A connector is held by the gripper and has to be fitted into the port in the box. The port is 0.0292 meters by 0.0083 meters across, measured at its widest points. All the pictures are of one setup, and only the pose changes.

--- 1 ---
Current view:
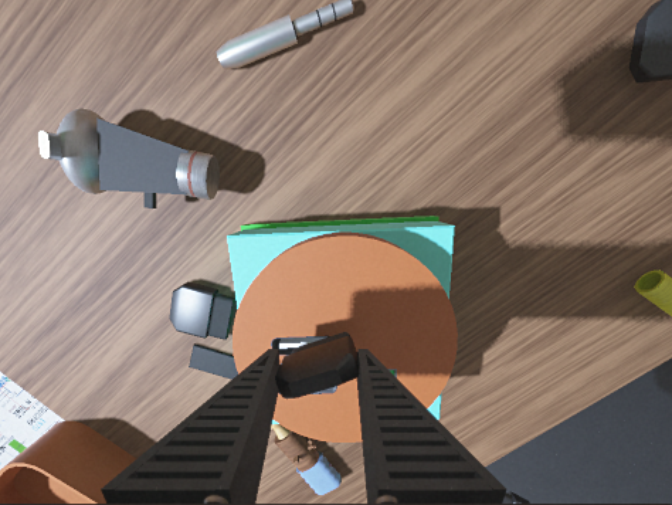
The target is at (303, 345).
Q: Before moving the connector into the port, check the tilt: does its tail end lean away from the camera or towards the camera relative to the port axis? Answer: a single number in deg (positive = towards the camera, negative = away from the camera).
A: 2
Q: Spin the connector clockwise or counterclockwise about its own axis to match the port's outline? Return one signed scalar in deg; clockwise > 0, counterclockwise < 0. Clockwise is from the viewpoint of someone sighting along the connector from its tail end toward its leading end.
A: 17
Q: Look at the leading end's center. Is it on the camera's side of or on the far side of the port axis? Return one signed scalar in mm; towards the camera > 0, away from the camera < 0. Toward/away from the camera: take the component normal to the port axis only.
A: 1.7
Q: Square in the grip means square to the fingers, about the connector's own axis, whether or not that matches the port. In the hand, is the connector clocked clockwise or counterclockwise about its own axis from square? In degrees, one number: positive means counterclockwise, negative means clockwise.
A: 19
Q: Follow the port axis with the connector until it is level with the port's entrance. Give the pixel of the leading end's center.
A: (322, 345)
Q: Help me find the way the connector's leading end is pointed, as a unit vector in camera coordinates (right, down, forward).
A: [0.04, -0.32, 0.95]
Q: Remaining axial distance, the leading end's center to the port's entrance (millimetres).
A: 2.0 mm

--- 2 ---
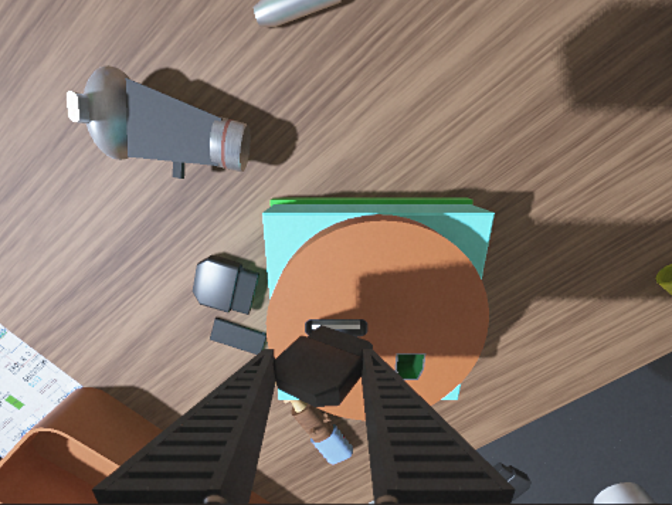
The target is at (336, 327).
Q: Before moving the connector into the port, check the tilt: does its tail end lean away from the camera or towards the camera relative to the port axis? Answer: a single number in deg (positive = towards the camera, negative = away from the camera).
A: -12
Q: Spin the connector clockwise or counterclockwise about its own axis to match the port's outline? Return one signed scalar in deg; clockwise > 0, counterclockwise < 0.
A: 0
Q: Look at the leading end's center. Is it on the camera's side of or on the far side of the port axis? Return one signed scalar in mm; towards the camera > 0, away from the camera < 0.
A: -0.5
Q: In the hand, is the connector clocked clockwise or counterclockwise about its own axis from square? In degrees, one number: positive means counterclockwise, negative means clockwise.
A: 4
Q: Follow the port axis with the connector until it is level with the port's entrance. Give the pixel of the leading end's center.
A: (344, 328)
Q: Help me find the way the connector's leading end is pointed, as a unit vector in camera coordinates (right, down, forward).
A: [0.53, -0.54, 0.65]
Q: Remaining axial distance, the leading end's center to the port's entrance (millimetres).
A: 10.5 mm

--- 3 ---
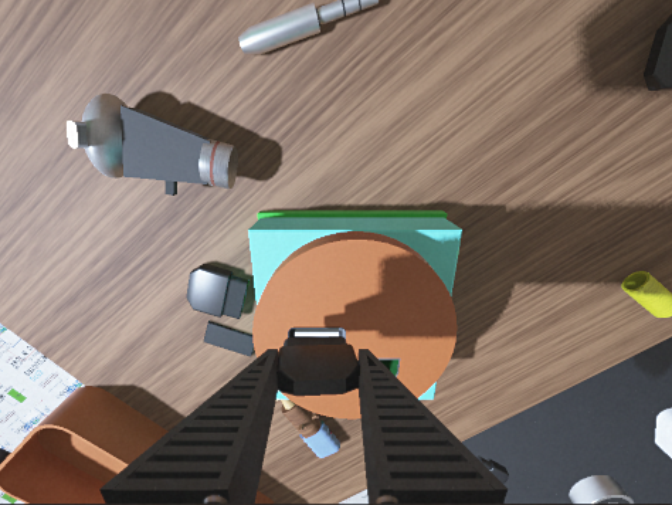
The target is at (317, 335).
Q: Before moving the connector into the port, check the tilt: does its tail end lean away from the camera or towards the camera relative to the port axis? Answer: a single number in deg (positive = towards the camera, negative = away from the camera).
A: 5
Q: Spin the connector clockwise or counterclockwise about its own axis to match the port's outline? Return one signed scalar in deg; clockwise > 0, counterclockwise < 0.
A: -1
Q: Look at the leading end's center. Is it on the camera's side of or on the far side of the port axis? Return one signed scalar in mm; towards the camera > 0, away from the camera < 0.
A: 5.5
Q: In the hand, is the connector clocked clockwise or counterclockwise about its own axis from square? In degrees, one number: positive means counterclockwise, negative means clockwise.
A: -1
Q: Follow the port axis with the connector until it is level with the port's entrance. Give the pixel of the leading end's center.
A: (317, 325)
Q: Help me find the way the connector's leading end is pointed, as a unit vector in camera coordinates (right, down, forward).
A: [-0.10, -0.40, 0.91]
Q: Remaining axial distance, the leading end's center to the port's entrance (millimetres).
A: 18.7 mm

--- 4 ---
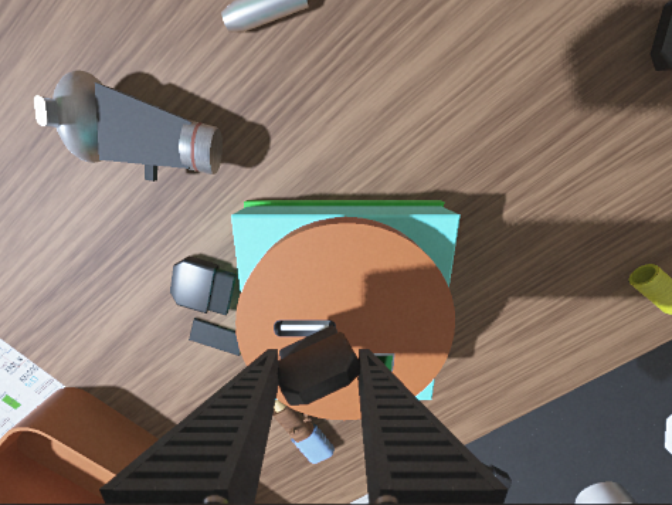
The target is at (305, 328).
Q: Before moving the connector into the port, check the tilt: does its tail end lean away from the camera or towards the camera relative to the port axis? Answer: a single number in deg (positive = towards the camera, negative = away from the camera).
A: 3
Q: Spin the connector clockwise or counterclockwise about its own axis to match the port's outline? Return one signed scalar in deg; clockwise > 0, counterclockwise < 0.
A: 21
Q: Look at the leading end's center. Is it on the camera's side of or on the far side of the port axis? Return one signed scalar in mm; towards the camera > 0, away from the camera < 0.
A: -2.4
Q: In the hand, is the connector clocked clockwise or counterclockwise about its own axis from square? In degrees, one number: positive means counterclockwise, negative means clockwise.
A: 21
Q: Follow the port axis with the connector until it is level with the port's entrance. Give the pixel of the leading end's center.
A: (310, 333)
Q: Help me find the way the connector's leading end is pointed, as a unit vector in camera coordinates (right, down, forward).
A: [-0.23, -0.42, 0.88]
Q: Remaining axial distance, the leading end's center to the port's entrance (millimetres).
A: 9.6 mm

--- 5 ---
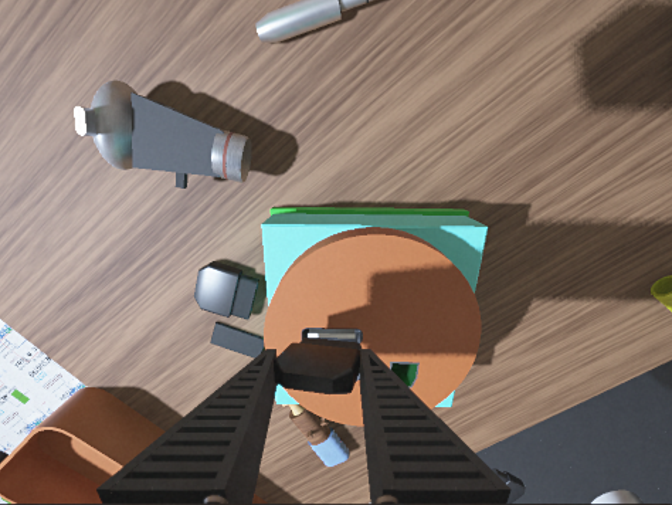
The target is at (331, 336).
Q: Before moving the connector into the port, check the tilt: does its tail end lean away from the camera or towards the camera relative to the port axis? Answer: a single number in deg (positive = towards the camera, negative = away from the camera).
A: 7
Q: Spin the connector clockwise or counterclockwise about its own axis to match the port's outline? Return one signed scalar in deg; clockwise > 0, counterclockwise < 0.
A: 1
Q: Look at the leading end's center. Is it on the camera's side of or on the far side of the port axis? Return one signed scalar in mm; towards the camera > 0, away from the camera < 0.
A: -0.3
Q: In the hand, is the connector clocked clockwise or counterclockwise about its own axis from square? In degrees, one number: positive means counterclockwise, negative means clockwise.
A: -1
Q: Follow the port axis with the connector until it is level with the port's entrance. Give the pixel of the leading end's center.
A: (332, 337)
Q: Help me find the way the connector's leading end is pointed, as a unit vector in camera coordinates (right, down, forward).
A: [0.24, -0.32, 0.92]
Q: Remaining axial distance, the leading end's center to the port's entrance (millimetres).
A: 10.0 mm
